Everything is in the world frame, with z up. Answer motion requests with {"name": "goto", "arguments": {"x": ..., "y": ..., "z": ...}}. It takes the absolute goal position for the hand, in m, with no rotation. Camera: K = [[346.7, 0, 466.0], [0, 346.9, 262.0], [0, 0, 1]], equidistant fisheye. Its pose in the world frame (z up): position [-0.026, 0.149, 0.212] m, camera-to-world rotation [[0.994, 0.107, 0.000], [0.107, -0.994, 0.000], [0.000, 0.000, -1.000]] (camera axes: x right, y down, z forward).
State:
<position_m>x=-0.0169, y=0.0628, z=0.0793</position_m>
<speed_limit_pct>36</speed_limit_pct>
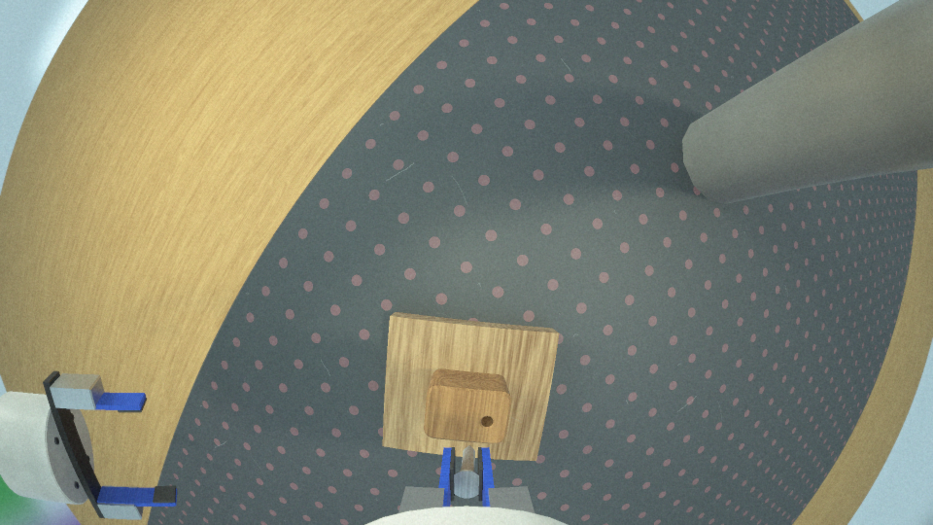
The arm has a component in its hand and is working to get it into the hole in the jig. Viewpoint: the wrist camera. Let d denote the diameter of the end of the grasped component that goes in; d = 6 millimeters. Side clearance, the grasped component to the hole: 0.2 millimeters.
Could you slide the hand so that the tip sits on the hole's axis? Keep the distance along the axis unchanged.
{"name": "goto", "arguments": {"x": -0.0090, "y": 0.0745, "z": 0.0793}}
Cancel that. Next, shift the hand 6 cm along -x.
{"name": "goto", "arguments": {"x": -0.0769, "y": 0.0628, "z": 0.0793}}
